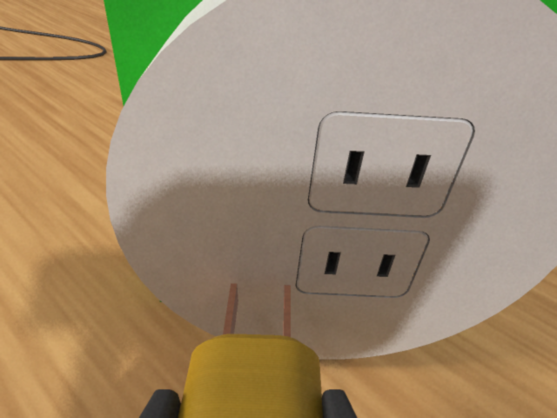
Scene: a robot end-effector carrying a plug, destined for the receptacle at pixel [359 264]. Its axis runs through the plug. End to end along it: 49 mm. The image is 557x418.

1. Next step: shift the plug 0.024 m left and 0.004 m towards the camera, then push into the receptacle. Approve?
No. That move goes the wrong way. Roll the plug 3° clockwise, as seen from its tail end. Move the plug 0.024 m right and 0.004 m towards the camera. Then guide it straight in.
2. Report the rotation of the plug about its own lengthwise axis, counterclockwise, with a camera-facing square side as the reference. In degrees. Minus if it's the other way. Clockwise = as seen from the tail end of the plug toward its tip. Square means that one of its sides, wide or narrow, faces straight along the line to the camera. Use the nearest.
4
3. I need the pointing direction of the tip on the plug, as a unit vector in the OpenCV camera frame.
[0.04, -0.61, 0.79]
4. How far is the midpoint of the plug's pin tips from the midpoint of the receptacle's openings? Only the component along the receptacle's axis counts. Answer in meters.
0.003 m
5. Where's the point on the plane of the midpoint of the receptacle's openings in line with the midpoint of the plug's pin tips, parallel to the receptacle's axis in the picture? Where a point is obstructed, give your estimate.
(261, 283)
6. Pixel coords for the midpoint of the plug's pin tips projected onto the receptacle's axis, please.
(361, 273)
